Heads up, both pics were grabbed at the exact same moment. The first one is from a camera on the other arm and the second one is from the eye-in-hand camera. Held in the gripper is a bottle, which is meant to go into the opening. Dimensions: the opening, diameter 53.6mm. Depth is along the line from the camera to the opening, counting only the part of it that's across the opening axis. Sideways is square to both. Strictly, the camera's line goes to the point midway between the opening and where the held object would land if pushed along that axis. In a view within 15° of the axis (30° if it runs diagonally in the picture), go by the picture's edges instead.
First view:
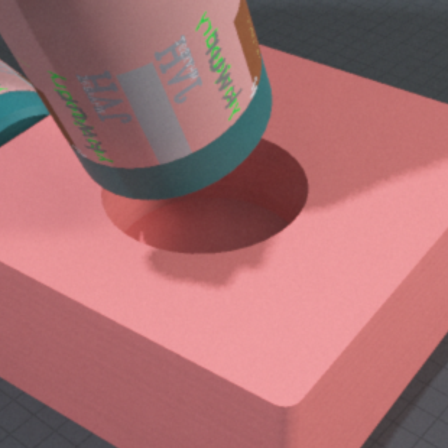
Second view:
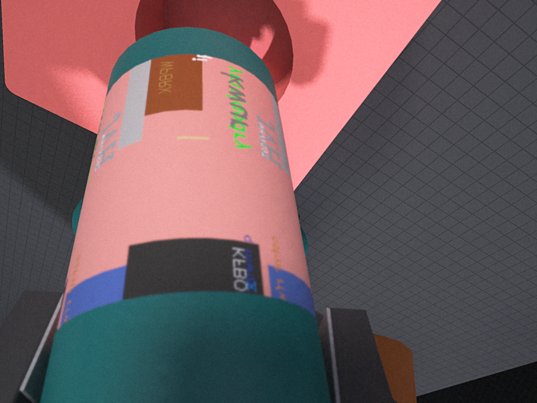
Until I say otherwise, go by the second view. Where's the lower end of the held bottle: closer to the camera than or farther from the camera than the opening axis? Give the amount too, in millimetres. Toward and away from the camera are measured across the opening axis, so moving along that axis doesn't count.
farther, 6 mm

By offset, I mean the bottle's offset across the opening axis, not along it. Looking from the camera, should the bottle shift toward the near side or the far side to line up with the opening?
Near side

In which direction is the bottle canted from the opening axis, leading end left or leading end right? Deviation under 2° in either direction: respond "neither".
left
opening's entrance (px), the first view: (204, 186)
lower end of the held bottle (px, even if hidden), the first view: (174, 122)
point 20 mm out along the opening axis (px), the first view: (201, 118)
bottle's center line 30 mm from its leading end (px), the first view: (132, 28)
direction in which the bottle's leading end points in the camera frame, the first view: [0.26, 0.46, 0.85]
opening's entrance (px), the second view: (212, 54)
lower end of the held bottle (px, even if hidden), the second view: (195, 99)
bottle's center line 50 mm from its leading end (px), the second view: (194, 239)
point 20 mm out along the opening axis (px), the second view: (193, 82)
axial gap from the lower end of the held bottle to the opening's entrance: 18 mm
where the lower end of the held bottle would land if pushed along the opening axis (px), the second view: (212, 74)
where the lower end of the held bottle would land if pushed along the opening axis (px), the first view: (179, 182)
